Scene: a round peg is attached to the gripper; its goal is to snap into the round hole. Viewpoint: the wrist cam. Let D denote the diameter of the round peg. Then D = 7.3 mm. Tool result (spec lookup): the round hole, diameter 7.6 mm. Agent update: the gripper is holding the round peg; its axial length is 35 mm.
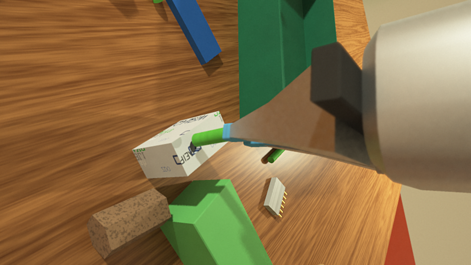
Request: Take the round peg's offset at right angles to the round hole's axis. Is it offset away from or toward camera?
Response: Toward
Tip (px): (196, 140)
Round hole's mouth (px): (194, 146)
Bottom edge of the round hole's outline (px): (196, 153)
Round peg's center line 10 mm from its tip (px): (209, 137)
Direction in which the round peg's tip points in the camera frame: [-0.77, 0.15, 0.62]
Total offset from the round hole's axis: 4.0 mm
